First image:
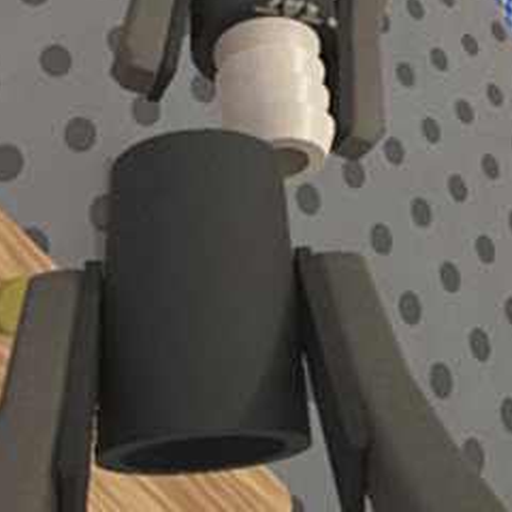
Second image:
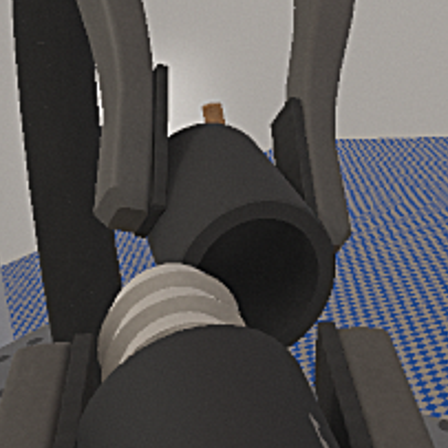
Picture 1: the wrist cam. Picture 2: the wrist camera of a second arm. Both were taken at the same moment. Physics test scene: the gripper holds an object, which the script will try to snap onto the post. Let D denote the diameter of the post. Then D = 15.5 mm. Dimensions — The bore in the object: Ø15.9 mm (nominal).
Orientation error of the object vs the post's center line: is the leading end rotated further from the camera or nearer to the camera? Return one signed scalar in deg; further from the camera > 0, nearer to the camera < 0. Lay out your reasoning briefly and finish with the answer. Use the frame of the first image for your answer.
If it were straight, the object would be seen about 61° from end-on
It's seen about 65° from end-on
Its rear end leans 65 - 61 = 4° further from the camera, so its leading end points nearer to the camera
=> -4
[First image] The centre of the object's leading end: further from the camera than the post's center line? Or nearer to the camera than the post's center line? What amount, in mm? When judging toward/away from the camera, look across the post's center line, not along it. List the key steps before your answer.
The first image: leading end at (197, 169), post at (279, 163)
The second image: leading end at (257, 282), post at (164, 313)
Let g be the gap along the axis, d the offset away from the first image's camera, and s the offset to the right in the first image
s ≈ -10.3 mm
In the first image it looks -0.5 mm out along the axis: 0.88 g + 0.48 d + 0.03 s = -0.5
In the second image it looks -0.4 mm out along the axis: 0.59 g - 0.64 d + 0.5 s = -0.4
Solving: g = 2.5 mm, d = -5.1 mm
=> nearer, 5.1 mm
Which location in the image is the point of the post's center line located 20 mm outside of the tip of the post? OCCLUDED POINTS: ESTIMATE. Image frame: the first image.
(300, 335)
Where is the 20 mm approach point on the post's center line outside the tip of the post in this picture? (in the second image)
(141, 222)
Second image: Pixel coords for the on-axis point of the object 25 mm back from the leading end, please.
(208, 196)
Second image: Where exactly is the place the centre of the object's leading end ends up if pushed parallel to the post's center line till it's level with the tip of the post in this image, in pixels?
(262, 294)
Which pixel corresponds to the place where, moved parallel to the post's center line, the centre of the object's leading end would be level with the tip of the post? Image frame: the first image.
(196, 150)
